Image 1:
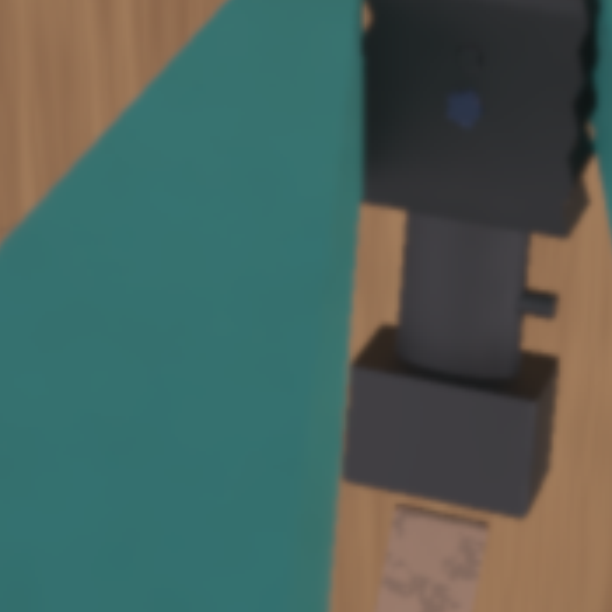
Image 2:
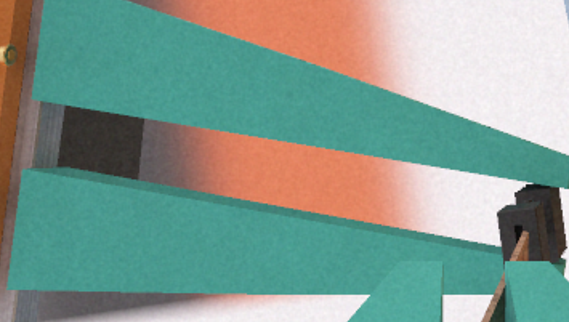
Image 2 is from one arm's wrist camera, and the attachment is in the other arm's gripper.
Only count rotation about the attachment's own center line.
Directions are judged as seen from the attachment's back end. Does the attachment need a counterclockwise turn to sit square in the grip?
Yes
